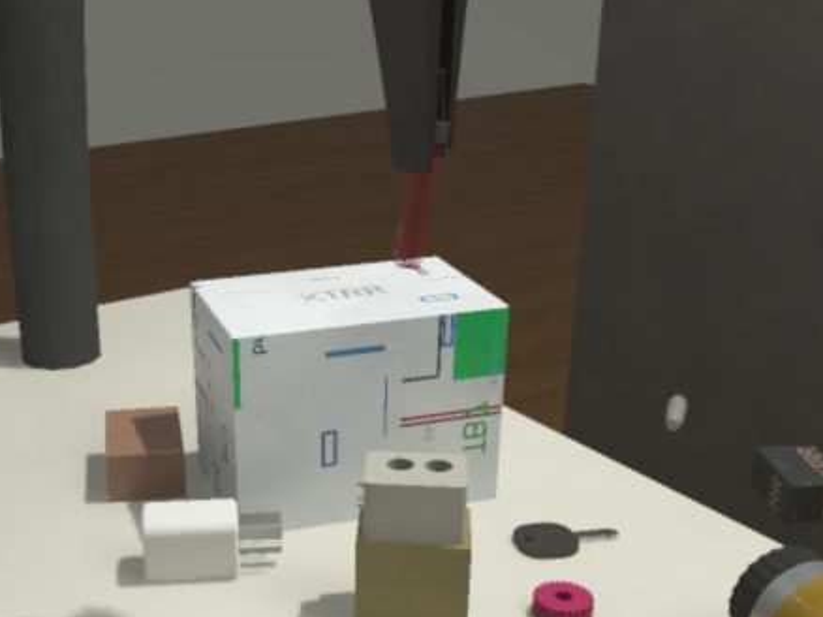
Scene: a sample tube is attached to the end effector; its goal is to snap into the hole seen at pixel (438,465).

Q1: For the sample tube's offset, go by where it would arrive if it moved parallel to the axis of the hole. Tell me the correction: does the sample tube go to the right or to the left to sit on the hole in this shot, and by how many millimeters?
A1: To the right, 13.8 millimeters
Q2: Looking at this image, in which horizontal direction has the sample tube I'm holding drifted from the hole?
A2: To the left.
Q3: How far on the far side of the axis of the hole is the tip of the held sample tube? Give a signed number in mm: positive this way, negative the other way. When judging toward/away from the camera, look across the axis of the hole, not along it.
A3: -24.2
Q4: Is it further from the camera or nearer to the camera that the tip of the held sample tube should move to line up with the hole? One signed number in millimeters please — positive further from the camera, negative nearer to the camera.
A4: +24.2
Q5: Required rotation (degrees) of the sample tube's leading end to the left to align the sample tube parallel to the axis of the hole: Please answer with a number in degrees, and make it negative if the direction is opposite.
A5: -8
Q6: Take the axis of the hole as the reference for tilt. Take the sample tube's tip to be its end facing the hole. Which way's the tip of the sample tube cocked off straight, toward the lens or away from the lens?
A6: Toward
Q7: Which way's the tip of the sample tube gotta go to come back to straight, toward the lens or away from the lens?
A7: Away
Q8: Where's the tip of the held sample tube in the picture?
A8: (407, 266)
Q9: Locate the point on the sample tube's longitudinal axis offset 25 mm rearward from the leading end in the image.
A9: (420, 191)
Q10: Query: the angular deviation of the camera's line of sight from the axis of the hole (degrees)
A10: 64 degrees
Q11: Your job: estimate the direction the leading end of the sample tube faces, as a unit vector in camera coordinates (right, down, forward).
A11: [-0.14, 0.95, 0.29]
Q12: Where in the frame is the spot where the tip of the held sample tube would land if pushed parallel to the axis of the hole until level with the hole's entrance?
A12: (400, 493)
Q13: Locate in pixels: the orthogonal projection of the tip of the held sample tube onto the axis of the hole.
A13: (448, 247)
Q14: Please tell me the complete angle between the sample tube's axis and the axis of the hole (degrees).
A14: 12 degrees
